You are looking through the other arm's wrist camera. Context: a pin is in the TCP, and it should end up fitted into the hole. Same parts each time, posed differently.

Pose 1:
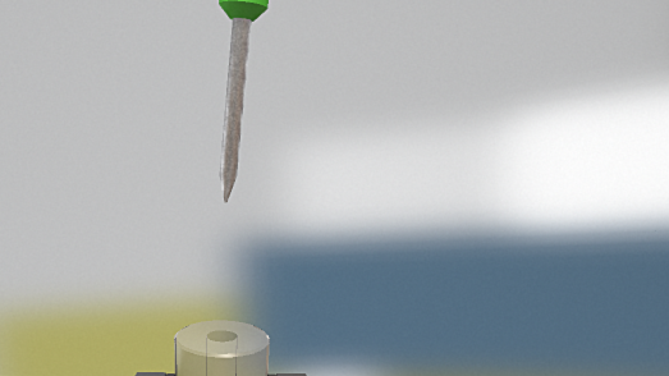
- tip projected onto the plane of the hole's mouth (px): [223, 338]
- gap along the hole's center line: 21.9 mm

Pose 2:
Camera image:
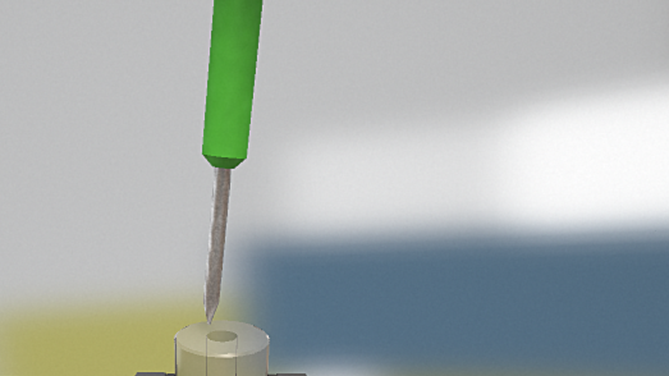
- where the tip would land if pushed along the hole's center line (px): [208, 336]
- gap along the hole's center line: 2.1 mm

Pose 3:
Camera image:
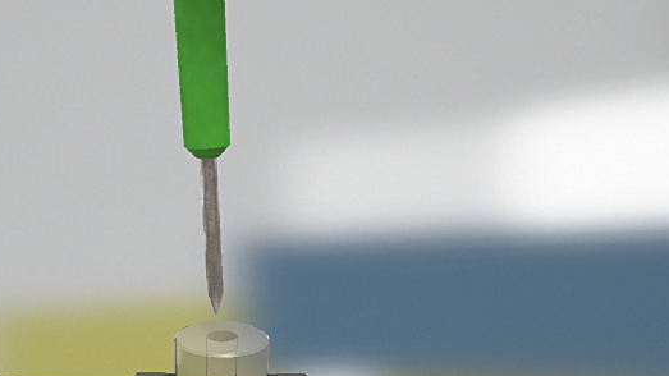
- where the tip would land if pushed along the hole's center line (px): [216, 335]
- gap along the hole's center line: 3.8 mm

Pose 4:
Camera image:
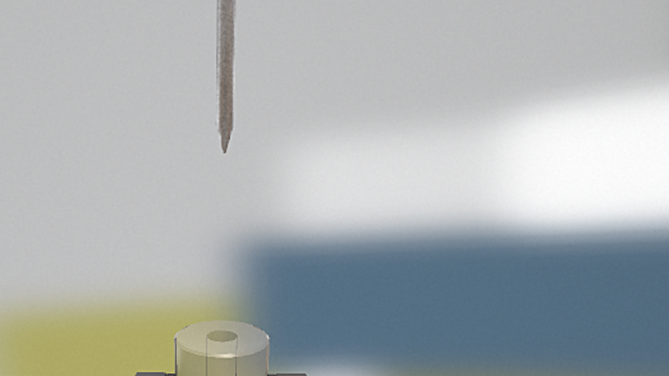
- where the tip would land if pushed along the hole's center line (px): [221, 336]
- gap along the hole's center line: 28.9 mm

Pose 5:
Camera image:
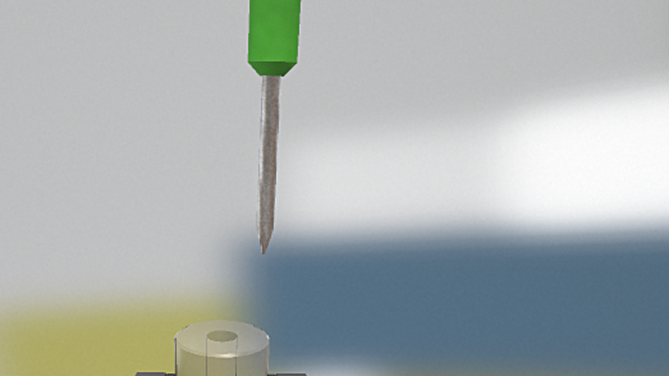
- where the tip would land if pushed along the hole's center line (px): [260, 343]
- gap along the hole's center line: 14.6 mm

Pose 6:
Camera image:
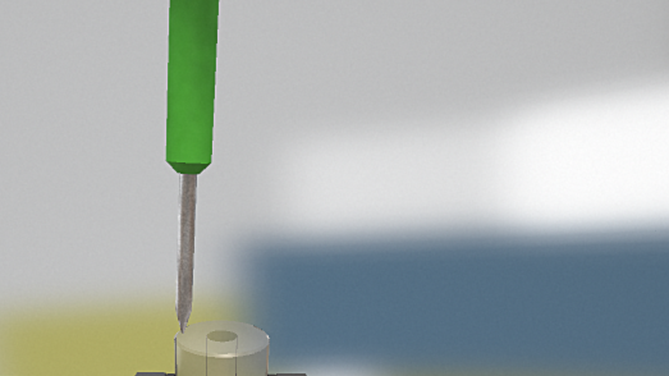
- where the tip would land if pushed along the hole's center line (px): [182, 340]
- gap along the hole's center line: 1.3 mm

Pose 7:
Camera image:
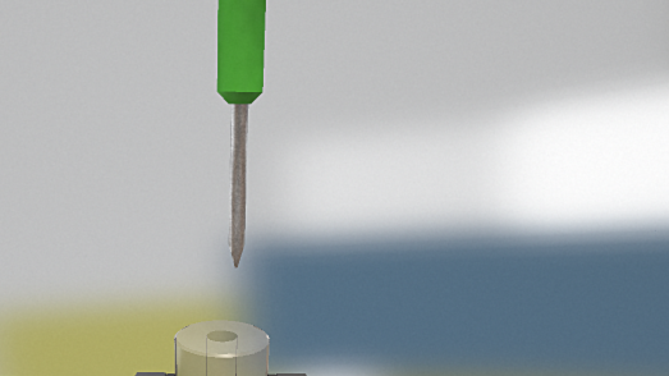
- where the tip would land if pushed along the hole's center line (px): [234, 330]
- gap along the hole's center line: 10.9 mm

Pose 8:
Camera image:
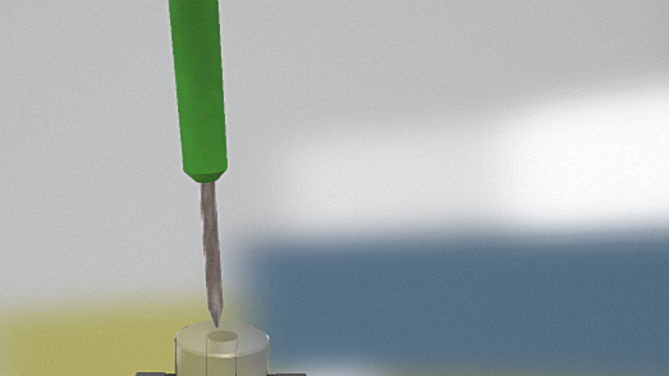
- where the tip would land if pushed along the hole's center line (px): [217, 328]
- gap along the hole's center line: 0.2 mm
